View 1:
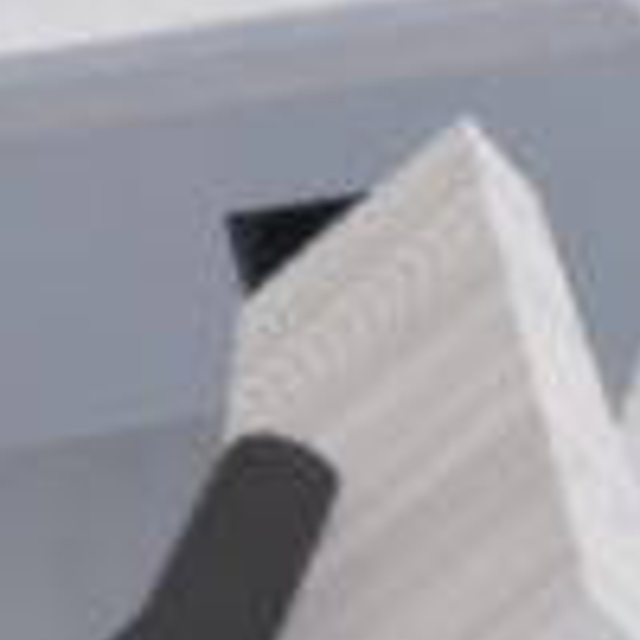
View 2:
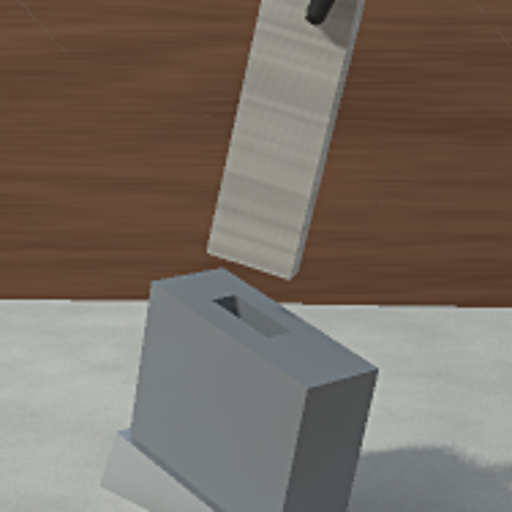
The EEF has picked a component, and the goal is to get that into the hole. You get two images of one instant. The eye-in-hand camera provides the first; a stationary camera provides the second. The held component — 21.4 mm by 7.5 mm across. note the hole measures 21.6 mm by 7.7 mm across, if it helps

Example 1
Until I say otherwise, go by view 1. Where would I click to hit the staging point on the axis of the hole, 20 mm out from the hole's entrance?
(376, 287)
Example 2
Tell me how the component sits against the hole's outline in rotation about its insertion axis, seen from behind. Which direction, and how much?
Counterclockwise, 31 degrees
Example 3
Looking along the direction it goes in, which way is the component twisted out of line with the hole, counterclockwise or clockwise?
It's twisted 31° counterclockwise out of line.
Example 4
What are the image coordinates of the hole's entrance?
(375, 241)
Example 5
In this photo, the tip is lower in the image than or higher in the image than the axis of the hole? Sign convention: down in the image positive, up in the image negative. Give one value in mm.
-1.8
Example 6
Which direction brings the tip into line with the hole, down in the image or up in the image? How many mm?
1.8 mm down
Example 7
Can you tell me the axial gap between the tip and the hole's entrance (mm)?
14.3
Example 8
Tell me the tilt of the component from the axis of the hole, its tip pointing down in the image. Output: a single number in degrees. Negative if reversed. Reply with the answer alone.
-4
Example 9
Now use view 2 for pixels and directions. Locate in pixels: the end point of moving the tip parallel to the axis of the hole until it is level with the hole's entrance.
(243, 314)
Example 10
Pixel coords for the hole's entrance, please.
(251, 315)
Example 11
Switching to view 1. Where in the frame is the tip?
(388, 248)
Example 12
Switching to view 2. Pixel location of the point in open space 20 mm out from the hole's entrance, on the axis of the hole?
(264, 241)
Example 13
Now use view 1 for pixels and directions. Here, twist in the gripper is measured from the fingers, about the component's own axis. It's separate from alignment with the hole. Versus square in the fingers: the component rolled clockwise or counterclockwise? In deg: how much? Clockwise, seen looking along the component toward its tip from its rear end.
8° clockwise
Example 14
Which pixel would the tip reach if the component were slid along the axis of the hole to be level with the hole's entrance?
(386, 217)
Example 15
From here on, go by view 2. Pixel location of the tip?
(252, 261)
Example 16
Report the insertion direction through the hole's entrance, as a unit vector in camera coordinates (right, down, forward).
[-0.18, 0.88, 0.44]
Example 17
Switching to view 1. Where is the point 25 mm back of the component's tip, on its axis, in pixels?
(397, 342)
